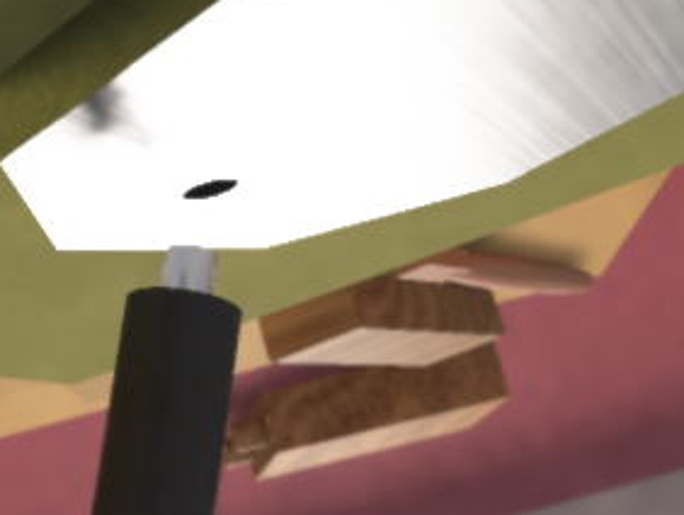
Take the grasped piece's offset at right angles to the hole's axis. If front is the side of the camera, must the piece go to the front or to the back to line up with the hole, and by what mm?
To the back, 4 mm.
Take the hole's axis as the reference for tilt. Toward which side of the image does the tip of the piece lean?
Right
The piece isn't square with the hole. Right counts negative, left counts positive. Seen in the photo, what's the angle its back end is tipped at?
22°
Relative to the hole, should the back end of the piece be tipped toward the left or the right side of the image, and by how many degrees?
Toward the right side, 22 degrees
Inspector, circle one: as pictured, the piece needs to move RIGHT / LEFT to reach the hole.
Right
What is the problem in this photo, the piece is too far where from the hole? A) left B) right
A
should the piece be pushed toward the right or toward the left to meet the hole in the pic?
toward the right
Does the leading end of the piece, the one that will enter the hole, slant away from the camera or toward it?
away
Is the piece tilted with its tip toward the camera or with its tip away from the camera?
It's tilted 5° with its tip away from the camera.
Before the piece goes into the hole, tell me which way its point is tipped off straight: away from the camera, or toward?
Away
